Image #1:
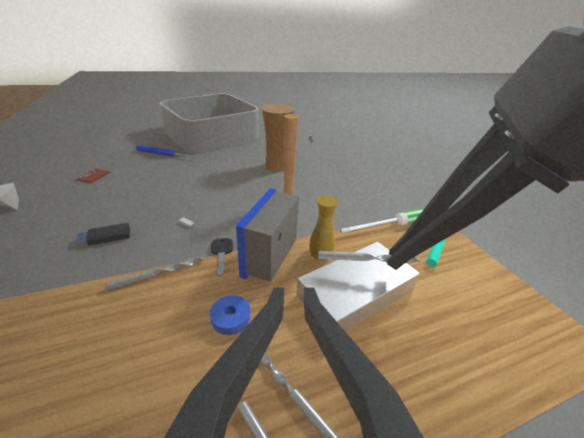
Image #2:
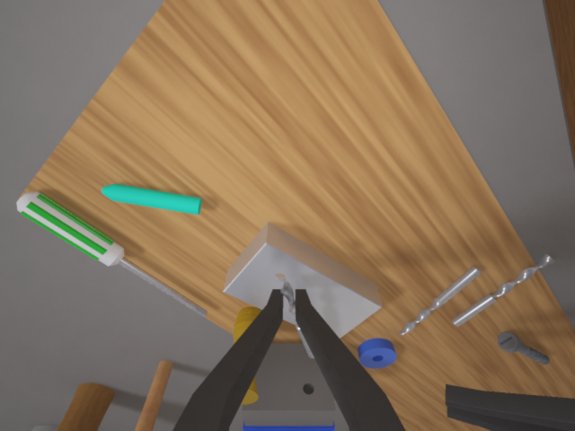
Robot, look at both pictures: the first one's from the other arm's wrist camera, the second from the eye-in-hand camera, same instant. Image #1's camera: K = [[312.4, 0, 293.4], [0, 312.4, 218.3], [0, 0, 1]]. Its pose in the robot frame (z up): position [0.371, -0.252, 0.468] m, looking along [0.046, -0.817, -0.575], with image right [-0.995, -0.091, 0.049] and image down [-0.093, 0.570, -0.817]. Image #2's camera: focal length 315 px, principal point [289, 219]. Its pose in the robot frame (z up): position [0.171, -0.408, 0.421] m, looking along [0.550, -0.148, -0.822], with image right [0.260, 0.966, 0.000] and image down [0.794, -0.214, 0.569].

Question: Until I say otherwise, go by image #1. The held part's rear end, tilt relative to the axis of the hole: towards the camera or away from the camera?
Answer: away
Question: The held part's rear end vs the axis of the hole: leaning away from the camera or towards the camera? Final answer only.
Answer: away
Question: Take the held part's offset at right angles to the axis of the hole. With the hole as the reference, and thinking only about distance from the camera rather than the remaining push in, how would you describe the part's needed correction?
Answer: Closer to the camera
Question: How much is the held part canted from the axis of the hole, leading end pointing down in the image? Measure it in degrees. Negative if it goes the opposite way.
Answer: 12.6
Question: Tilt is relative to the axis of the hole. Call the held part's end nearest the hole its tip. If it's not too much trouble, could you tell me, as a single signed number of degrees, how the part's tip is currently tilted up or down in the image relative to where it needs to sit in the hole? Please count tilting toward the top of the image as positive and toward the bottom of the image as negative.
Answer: -12.6°
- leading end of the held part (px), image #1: [317, 254]
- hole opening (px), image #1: [279, 237]
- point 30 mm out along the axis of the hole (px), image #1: [314, 246]
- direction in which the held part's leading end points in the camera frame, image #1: [-1.00, -0.04, 0.08]
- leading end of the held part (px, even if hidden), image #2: [313, 354]
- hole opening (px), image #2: [308, 388]
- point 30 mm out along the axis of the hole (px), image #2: [310, 365]
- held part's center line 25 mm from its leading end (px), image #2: [304, 333]
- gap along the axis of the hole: 34.4 mm
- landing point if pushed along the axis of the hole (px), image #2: [311, 381]
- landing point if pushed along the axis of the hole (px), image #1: [278, 243]
